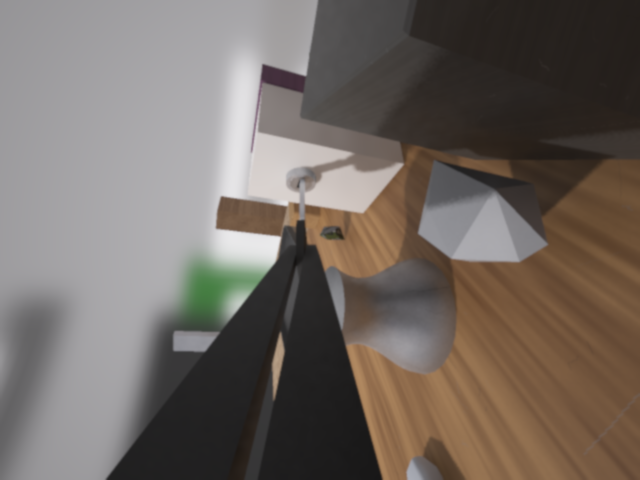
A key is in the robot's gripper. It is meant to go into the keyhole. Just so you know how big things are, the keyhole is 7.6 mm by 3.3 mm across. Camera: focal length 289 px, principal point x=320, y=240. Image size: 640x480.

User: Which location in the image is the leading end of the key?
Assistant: x=302, y=180
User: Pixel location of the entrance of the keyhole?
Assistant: x=300, y=184
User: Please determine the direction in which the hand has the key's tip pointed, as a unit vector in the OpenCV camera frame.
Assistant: [-0.03, -0.84, 0.55]
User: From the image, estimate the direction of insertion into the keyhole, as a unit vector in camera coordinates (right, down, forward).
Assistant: [-0.02, -0.90, 0.45]
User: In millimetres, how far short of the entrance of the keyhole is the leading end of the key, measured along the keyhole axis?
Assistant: 0.3 mm
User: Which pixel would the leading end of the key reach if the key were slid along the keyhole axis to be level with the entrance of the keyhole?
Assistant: x=302, y=180
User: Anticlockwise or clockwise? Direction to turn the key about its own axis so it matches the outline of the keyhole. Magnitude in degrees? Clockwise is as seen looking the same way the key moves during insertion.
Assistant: Hard to tell from this view: probably between 39 deg clockwise and 7 deg clockwise. A closer look or another angle would help.
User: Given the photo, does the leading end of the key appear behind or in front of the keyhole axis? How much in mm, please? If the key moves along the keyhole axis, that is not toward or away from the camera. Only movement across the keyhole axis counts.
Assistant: in front, 3.7 mm
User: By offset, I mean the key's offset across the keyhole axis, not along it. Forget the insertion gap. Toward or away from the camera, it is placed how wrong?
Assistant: Too much toward the camera
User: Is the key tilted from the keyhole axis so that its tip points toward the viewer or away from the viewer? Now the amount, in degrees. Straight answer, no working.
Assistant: away, 7 deg
